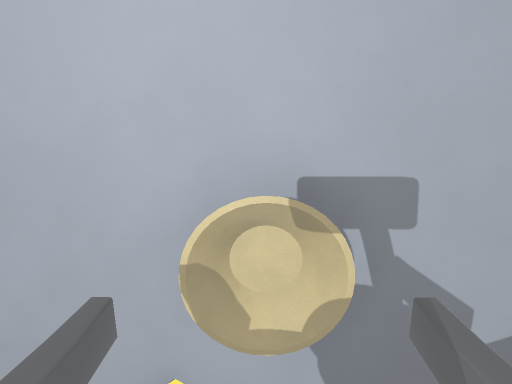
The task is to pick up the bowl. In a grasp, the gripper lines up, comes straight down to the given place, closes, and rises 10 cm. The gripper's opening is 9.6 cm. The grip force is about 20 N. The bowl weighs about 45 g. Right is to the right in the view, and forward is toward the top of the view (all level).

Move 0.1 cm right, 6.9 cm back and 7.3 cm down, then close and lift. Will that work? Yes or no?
No

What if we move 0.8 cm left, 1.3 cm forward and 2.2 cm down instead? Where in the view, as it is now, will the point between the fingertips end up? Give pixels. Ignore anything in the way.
(240, 254)

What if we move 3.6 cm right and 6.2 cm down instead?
(332, 243)

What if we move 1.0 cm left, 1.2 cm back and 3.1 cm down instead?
(237, 299)

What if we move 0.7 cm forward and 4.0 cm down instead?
(261, 248)

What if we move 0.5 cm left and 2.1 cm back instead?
(246, 371)

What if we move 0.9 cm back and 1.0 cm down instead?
(261, 323)

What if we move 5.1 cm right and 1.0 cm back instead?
(416, 347)
